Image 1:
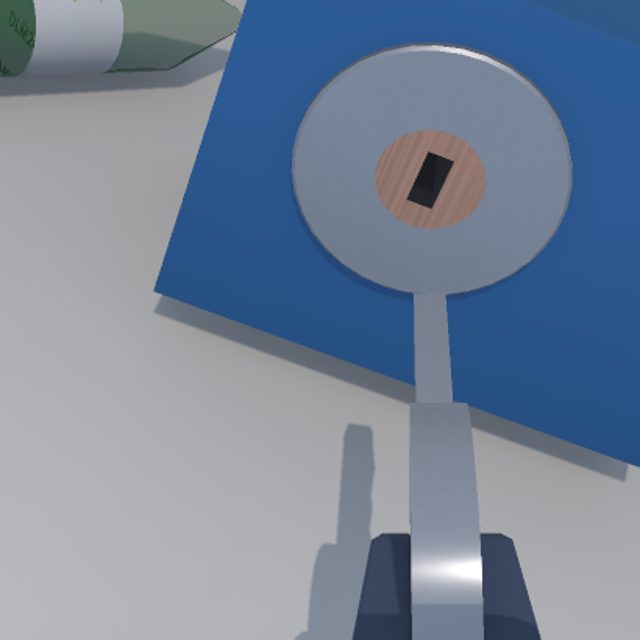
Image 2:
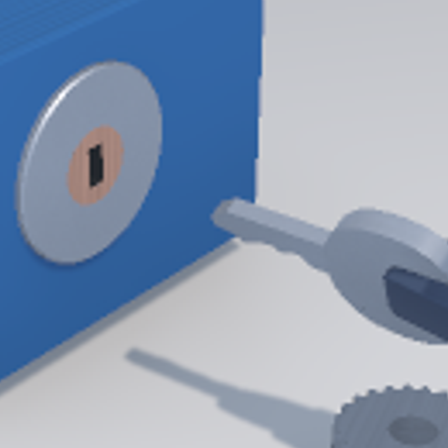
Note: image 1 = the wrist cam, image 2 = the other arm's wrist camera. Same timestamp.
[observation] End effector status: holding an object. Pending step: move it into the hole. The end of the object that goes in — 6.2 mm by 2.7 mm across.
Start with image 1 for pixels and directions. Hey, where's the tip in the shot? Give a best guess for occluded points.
(428, 301)

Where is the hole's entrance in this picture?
(430, 180)

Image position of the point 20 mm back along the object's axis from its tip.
(435, 470)

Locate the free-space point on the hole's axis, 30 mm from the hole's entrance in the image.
(411, 351)

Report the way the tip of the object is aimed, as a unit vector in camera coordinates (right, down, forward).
[0.01, -0.50, 0.87]

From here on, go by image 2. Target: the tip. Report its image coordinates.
(217, 213)

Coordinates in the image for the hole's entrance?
(95, 165)

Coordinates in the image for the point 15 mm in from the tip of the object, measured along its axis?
(308, 245)

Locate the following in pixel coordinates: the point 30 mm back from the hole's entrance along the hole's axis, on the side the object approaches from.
(258, 233)

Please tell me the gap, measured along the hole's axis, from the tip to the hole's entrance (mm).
21.9

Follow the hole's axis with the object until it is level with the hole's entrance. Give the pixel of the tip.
(101, 164)

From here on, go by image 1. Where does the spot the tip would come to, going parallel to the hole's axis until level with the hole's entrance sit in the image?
(439, 186)

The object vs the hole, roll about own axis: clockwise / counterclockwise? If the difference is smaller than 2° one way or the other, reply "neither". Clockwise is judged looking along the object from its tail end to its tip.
Counterclockwise

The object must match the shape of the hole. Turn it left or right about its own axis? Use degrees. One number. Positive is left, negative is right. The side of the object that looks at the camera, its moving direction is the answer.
-21.9

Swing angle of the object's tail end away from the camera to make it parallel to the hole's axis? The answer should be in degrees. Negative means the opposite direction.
-1.4

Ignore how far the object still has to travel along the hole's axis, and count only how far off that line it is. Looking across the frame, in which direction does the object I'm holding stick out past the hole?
To the right.

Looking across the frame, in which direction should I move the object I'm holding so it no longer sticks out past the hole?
To the left.

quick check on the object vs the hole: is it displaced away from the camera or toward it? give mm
away from the camera, 0.6 mm

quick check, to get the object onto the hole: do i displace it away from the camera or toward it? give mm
toward the camera, 0.6 mm

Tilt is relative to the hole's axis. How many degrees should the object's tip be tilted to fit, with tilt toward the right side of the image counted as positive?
4.6°

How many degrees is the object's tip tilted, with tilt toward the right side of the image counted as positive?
-4.6°
